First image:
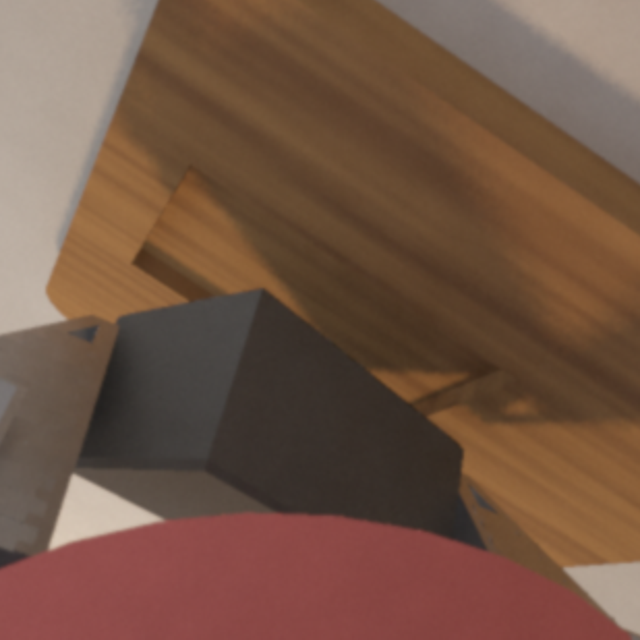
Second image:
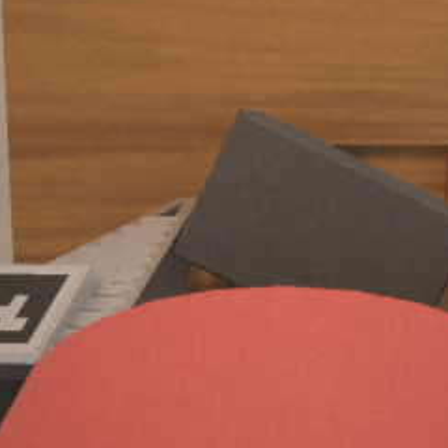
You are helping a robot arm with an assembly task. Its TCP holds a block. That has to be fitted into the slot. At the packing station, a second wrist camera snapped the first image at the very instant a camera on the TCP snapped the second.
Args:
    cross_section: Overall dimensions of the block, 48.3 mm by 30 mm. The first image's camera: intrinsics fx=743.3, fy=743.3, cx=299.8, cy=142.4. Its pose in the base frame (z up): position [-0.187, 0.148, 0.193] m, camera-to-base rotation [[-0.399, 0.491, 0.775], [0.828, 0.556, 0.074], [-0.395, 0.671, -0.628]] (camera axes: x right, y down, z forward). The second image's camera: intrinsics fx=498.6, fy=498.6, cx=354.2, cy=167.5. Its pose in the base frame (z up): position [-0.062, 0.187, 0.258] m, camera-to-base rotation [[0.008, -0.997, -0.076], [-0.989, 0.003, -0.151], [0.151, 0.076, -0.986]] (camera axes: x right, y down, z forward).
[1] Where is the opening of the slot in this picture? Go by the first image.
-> [304, 316]

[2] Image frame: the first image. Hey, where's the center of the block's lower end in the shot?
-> [296, 378]

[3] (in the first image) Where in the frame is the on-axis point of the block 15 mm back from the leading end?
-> [269, 480]

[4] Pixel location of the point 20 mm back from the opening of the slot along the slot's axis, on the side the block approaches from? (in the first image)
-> [248, 432]

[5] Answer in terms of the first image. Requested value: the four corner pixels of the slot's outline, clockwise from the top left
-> [190, 164], [519, 381], [390, 431], [130, 263]

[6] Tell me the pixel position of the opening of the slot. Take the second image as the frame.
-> [341, 219]

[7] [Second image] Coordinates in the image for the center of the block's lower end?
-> [331, 218]

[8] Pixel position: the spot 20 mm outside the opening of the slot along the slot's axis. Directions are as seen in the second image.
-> [353, 236]

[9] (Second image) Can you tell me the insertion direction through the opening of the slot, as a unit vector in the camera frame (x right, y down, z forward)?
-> [-0.15, -0.08, 0.99]

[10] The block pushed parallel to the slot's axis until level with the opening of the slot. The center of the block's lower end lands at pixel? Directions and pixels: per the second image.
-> [327, 212]

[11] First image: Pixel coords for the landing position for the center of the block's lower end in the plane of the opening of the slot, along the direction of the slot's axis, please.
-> [318, 331]

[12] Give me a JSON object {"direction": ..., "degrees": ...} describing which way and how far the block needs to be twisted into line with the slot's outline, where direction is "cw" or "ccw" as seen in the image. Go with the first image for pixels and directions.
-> {"direction": "ccw", "degrees": 25.6}

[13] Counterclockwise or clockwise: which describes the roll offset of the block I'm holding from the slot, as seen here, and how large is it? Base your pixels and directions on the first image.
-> Clockwise, 25.6°.

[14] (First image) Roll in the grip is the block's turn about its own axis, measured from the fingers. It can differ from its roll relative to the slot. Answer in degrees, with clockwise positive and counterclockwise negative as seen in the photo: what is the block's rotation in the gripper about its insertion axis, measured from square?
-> +25.6°

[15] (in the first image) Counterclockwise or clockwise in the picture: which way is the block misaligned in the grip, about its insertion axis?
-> clockwise

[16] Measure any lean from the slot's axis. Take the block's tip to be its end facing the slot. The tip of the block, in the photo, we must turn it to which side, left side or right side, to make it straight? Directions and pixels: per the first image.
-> right

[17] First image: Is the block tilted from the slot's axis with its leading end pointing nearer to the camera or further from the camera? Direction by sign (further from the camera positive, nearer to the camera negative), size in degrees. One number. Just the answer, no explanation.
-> -2.0

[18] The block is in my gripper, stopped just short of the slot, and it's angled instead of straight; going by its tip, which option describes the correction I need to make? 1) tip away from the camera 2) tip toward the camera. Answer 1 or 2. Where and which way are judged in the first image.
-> 1

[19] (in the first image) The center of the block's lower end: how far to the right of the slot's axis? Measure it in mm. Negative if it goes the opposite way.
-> 3.0

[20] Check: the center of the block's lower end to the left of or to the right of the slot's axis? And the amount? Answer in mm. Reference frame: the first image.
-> Right, 3.0 mm

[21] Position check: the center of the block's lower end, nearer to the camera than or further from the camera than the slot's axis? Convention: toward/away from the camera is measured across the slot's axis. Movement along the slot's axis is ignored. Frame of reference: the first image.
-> Further

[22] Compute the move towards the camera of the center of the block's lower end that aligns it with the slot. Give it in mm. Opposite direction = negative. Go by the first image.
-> 2.6
